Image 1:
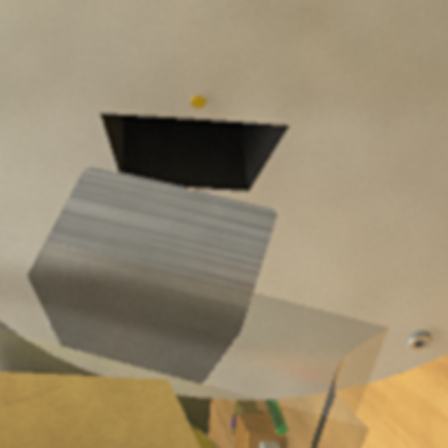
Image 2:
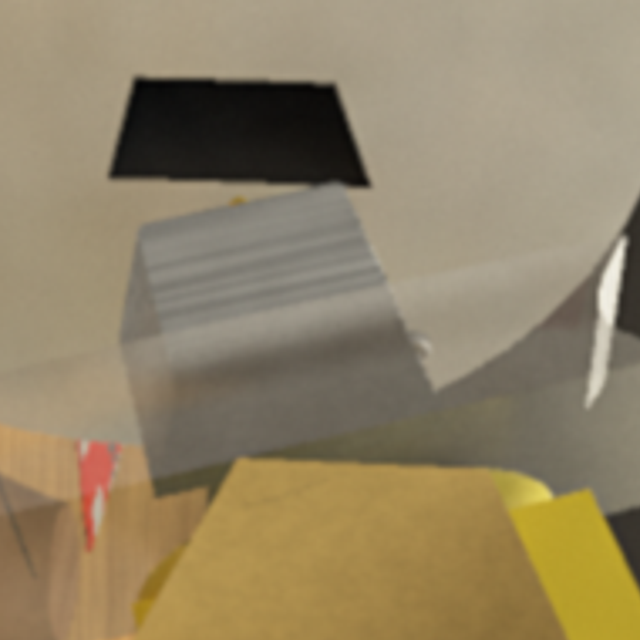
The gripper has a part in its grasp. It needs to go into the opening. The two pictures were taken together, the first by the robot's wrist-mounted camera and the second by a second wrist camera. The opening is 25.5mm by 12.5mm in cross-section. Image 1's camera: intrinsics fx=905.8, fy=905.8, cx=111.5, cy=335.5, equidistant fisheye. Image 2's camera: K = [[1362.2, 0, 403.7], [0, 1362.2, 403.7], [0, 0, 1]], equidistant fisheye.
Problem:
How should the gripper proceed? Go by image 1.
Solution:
Tilt the part's rear end 18.0° right, pivoting on its tip. Roll it 3.1° clockwise, as seen from its rear end. Move the part 2.0 mm right and 1.5 mm away from the camera. Then push it straight in.
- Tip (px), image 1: (179, 218)
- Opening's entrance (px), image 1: (190, 154)
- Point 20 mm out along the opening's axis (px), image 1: (198, 259)
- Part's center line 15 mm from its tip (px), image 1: (142, 307)
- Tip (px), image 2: (245, 251)
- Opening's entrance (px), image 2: (236, 132)
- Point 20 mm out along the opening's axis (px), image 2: (210, 289)
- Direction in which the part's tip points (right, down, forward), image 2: [-0.29, -0.72, 0.63]
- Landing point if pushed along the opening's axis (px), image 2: (260, 143)
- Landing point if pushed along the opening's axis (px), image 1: (175, 146)
